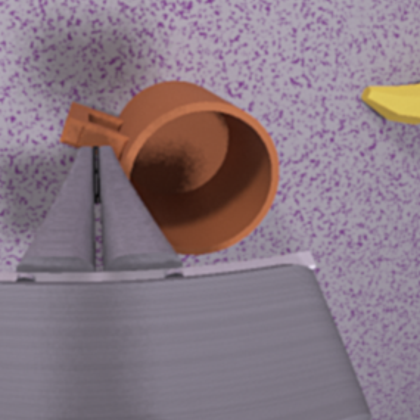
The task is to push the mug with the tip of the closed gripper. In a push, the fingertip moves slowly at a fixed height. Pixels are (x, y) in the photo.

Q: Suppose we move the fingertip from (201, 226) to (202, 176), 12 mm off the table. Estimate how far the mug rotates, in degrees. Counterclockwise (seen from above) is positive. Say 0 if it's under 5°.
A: 9
